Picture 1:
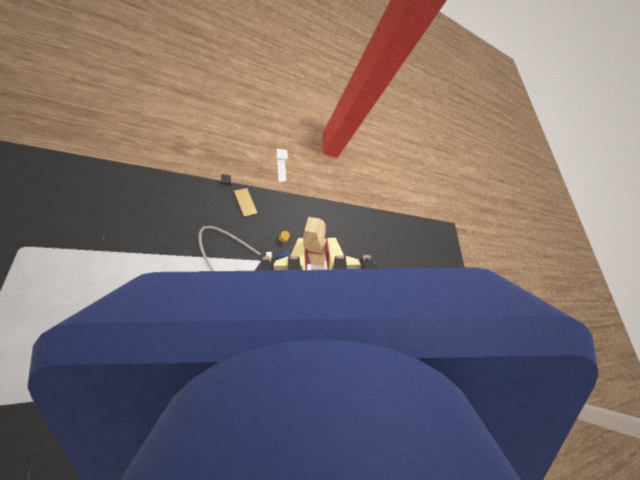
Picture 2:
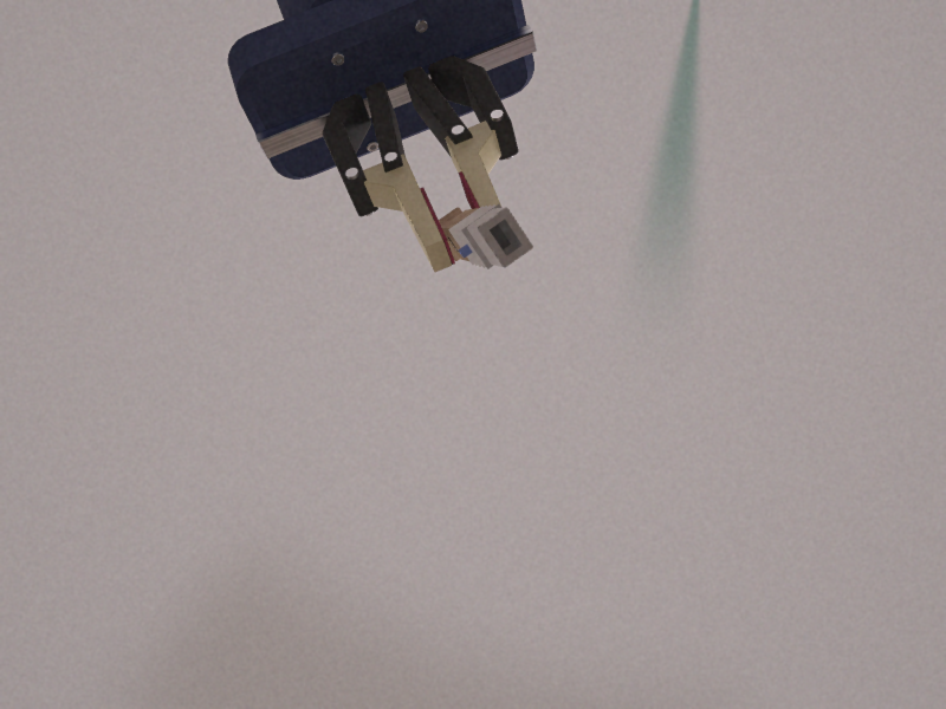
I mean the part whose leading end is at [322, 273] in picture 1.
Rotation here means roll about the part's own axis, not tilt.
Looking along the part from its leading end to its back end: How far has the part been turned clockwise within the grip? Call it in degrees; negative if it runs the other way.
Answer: -13

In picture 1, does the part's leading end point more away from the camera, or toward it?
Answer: Away

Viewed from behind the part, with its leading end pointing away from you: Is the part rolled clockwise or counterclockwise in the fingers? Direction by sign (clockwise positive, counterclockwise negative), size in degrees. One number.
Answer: 13

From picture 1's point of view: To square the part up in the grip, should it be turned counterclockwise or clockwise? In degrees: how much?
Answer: 13° counterclockwise
